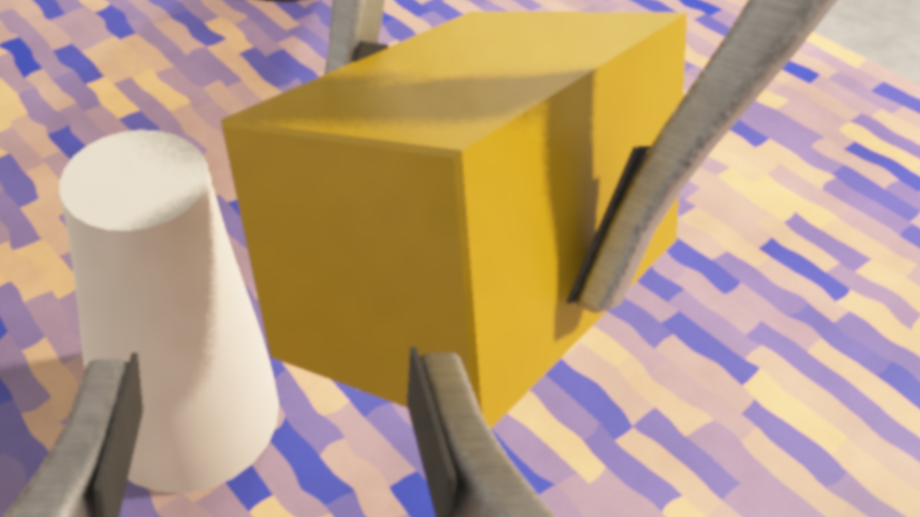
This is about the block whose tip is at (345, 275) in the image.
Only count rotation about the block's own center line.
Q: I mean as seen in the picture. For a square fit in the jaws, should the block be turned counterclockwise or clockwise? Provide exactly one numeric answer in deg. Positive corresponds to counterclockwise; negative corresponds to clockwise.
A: -16
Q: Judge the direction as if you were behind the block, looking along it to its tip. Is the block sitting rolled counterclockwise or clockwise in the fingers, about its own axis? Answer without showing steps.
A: Clockwise
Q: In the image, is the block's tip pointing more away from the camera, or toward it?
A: Toward
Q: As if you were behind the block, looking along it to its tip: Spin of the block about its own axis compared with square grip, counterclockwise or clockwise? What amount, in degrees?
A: 16° clockwise
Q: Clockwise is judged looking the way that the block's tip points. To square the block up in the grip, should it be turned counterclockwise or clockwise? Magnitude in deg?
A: 16° counterclockwise
